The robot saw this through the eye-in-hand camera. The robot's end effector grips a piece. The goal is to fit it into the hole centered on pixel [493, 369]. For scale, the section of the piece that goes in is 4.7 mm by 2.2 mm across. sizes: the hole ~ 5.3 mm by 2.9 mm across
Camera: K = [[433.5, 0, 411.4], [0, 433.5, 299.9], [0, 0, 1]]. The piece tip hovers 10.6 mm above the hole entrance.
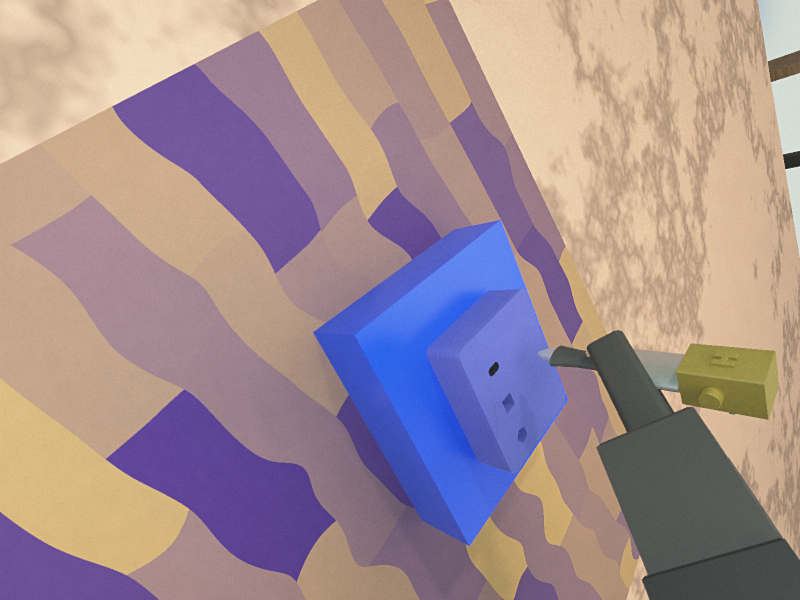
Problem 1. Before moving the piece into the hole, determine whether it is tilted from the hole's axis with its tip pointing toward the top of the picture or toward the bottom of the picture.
Up
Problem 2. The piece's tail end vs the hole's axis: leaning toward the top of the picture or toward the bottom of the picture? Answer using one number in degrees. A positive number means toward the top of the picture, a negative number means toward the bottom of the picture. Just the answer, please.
-3
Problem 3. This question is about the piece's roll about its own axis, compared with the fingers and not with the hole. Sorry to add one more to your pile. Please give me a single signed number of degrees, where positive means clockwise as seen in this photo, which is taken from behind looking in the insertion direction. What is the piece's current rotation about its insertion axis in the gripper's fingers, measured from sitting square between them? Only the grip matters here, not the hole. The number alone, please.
23
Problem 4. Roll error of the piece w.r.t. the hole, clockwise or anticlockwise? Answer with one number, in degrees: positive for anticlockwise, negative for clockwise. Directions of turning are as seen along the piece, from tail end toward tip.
0
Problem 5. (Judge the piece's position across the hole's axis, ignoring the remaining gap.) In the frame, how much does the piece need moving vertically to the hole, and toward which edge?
6.0 mm, toward the bottom edge
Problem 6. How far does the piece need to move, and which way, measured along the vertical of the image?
6.0 mm toward the bottom
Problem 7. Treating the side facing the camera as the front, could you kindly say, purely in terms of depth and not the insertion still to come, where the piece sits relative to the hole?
Behind it
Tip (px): (539, 353)
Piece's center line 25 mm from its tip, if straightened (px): (624, 360)
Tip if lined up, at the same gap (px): (523, 372)
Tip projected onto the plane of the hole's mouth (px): (509, 351)
